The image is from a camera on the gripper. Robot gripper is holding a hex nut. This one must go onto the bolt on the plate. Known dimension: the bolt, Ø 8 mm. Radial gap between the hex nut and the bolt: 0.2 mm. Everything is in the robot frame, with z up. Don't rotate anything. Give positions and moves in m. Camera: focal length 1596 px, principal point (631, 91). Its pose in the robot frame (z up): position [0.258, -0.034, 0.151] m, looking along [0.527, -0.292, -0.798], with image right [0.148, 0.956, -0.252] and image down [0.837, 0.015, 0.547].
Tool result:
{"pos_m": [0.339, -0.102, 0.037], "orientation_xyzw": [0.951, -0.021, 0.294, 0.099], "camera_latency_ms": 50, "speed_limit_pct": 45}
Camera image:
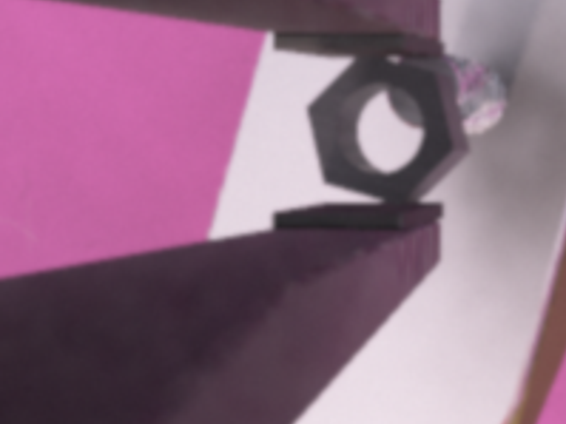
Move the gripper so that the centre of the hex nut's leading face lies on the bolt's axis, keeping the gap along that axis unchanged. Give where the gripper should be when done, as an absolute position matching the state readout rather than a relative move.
[0.336, -0.100, 0.034]
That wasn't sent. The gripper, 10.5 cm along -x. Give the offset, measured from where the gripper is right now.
[-0.105, 0.000, 0.000]
